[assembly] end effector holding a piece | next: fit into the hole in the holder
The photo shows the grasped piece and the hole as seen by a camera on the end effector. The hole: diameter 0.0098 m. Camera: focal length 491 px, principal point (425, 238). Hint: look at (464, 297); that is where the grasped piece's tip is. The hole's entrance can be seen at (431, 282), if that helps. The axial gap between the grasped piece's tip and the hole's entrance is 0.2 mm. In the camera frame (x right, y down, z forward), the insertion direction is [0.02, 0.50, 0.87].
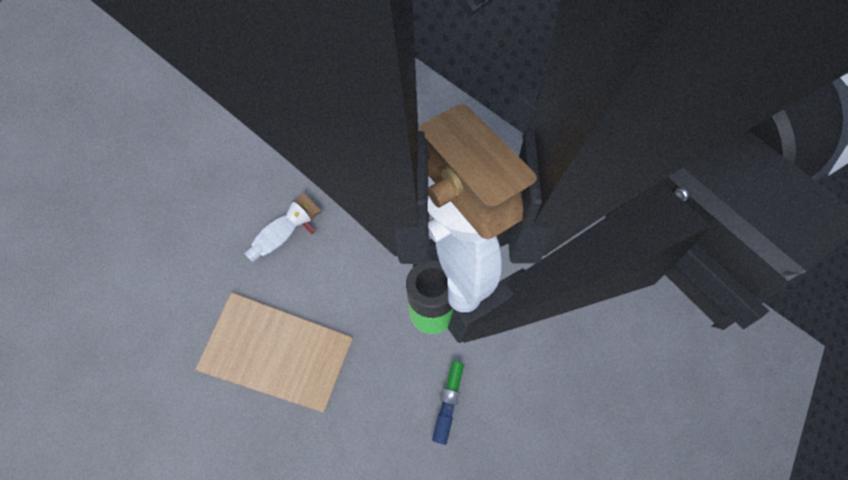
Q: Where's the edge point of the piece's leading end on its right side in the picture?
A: (479, 298)

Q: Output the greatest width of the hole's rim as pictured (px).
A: 33 px

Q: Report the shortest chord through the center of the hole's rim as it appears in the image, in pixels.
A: 30 px

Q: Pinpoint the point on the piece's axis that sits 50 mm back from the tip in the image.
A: (471, 201)

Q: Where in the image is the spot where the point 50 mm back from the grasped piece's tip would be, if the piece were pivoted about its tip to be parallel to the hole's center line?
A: (475, 202)

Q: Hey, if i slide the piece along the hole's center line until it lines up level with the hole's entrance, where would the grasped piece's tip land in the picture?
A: (464, 297)

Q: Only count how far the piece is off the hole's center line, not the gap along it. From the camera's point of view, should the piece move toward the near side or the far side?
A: Toward the far side.

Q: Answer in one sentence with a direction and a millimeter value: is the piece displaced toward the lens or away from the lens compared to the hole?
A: It is displaced 4.4 mm toward the lens.

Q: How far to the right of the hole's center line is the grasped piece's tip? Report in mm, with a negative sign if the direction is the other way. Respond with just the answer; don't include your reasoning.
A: 9.8

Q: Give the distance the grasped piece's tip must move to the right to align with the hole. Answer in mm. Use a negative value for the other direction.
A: -9.8

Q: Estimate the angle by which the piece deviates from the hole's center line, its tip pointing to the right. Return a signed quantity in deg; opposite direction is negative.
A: 0.8

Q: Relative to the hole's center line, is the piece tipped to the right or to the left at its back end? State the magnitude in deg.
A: Left, 0.8°

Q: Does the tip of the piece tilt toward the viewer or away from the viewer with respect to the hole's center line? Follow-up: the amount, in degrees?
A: Toward, 0.1°
